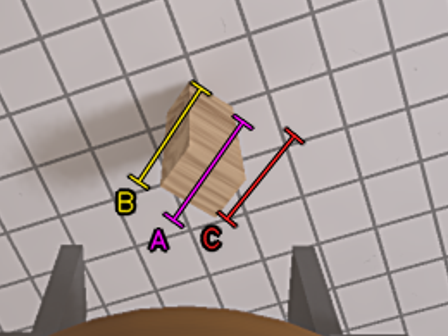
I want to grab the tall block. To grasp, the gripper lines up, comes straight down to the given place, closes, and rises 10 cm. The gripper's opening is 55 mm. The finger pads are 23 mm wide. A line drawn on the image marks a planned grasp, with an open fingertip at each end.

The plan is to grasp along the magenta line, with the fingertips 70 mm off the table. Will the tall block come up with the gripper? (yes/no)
yes
